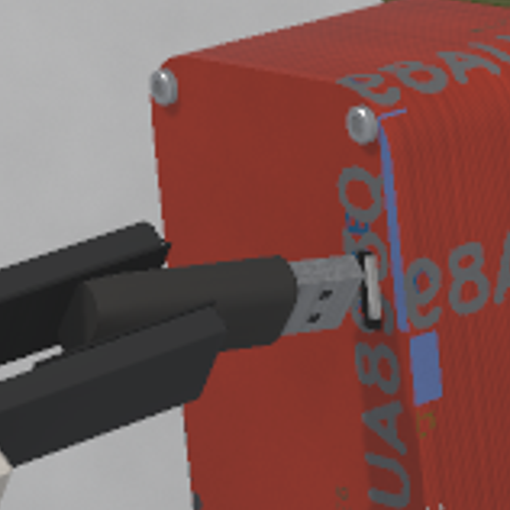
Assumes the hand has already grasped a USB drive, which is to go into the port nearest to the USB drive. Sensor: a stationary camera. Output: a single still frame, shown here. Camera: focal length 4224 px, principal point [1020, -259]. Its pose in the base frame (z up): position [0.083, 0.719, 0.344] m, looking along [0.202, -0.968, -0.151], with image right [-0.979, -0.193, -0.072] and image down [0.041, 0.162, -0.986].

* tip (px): [347, 291]
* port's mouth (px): [369, 290]
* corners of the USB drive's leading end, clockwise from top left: [354, 253], [366, 275], [339, 328], [328, 306]
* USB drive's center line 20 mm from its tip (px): [229, 305]
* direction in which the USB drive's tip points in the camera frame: [0.77, -0.03, 0.64]
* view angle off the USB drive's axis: 60°
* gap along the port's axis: 3.7 mm
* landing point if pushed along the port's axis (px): [366, 284]
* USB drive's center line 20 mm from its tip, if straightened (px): [238, 325]
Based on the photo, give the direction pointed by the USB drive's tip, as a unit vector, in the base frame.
[-0.63, -0.77, -0.13]
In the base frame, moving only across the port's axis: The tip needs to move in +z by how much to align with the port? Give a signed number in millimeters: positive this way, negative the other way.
-0.8
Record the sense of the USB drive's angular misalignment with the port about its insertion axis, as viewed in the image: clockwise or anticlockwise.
clockwise
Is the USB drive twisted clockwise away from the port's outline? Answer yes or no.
Yes
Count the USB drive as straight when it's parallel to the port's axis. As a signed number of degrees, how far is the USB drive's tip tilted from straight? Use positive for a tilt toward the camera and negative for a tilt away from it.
+4°
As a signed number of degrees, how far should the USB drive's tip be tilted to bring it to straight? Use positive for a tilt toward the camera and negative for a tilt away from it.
-4°
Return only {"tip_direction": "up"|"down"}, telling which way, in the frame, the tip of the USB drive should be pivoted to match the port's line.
{"tip_direction": "up"}
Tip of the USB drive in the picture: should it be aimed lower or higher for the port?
higher
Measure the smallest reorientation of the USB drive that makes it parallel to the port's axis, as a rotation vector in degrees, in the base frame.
[-6, 4, 6]
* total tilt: 10°
